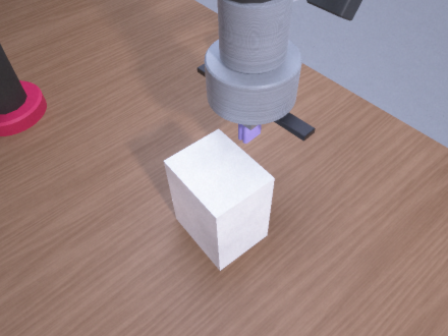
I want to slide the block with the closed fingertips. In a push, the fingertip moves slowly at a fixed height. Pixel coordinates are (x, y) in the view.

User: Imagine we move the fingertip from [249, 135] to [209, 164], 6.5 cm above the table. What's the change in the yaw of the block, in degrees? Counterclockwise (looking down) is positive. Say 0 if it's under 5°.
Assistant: 27
